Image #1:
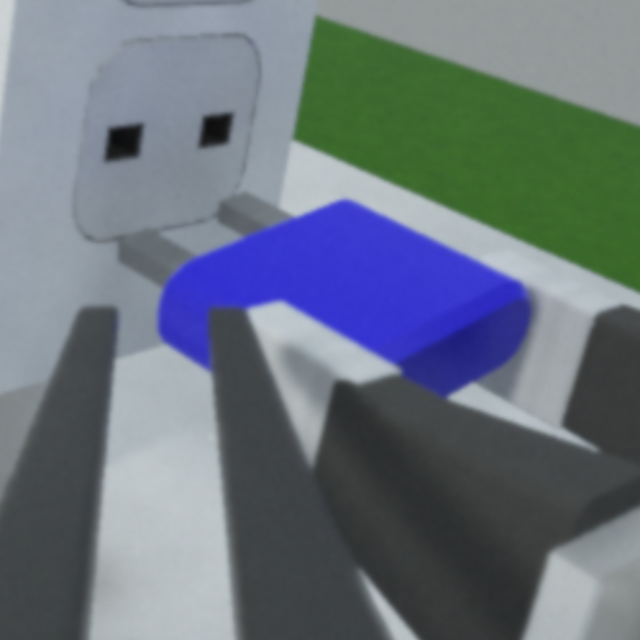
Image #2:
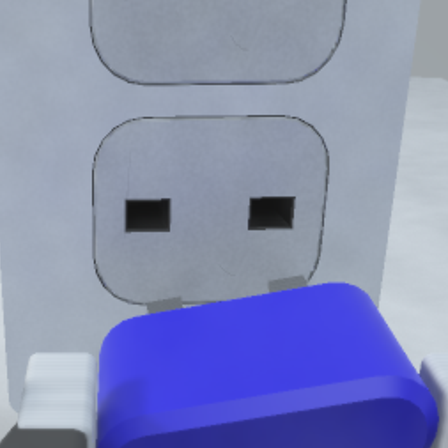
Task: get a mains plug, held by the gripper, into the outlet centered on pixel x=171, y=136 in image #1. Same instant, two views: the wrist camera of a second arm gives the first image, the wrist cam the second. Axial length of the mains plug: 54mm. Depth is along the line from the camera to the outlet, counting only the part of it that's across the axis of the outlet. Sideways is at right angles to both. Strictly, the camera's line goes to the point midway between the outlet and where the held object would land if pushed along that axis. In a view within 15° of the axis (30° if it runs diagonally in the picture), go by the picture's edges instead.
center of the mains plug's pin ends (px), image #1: (181, 223)
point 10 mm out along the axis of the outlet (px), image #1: (218, 154)
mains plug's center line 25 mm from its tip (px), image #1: (291, 284)
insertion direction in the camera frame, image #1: [-0.73, -0.30, 0.62]
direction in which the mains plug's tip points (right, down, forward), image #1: [-0.67, -0.35, 0.65]
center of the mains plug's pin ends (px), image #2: (225, 298)
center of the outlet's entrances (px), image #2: (209, 214)
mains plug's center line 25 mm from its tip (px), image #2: (241, 357)
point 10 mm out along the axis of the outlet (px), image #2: (218, 229)
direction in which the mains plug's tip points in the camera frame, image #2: [0.00, -0.51, 0.86]
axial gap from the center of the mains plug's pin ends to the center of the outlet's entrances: 2.4 mm
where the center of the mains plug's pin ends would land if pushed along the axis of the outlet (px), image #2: (223, 293)
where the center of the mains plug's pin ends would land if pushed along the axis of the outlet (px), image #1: (171, 219)
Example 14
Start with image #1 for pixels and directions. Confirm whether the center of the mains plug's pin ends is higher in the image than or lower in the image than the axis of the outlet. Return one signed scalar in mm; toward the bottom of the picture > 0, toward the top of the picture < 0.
+12.5
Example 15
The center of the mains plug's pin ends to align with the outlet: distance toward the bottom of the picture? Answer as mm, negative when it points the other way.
-12.5
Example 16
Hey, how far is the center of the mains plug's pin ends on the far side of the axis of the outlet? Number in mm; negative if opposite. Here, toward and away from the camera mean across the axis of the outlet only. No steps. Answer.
+8.3
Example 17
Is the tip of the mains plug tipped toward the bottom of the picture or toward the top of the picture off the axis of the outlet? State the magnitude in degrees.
3.9° up
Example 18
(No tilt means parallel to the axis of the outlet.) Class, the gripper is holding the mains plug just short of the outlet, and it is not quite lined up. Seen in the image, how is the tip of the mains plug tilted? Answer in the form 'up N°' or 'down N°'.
up 3.9°
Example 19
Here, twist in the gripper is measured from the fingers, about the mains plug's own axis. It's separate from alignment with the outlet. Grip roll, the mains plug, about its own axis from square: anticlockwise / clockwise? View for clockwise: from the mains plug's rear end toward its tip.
anticlockwise
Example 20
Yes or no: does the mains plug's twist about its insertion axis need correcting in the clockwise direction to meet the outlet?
Yes
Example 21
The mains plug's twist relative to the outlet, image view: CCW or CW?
CCW
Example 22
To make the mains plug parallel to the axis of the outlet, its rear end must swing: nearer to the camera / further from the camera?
further
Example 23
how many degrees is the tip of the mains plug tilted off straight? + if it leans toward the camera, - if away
-2.6°
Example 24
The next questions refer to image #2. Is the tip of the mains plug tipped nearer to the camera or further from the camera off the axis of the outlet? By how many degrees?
0.3° nearer
